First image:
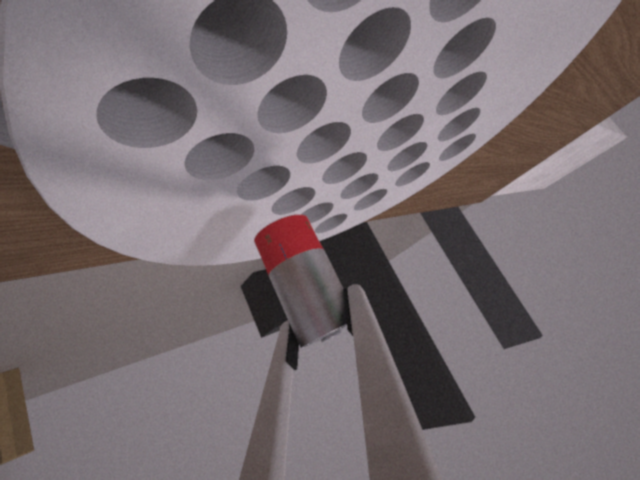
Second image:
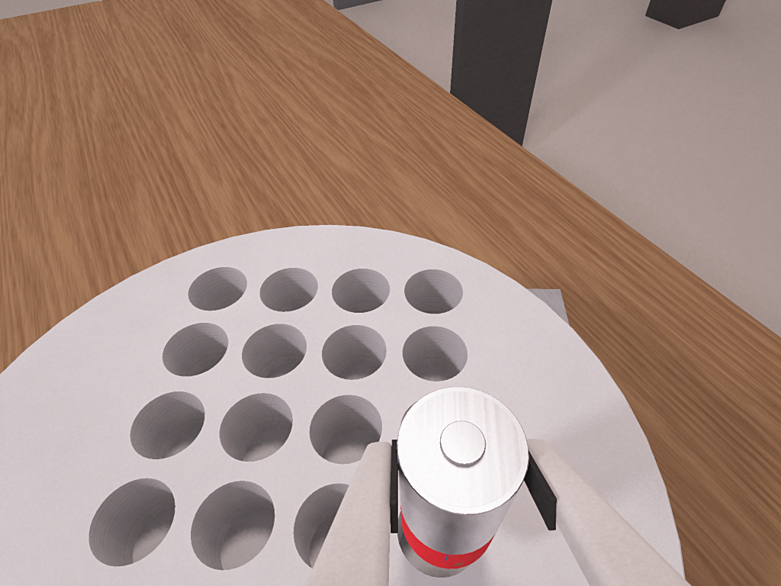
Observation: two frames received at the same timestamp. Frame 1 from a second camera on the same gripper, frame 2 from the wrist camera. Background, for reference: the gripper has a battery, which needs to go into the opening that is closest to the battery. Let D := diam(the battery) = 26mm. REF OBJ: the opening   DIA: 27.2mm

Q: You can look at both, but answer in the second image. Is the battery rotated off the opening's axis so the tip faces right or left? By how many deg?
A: Right, 0.2°
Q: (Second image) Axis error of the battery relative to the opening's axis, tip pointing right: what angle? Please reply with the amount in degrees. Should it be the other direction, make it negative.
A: 0.2
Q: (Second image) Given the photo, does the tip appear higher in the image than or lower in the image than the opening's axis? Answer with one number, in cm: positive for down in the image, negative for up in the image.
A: 0.28
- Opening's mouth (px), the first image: (264, 184)
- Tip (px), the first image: (281, 229)
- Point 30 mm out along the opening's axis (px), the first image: (289, 238)
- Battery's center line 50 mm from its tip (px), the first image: (330, 334)
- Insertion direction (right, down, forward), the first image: [-0.43, -0.86, 0.29]
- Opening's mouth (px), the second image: (438, 529)
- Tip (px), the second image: (447, 515)
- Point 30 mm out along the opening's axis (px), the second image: (444, 500)
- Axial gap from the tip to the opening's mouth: 2.55 cm
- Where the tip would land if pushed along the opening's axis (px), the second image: (442, 538)
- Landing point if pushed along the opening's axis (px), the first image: (259, 183)
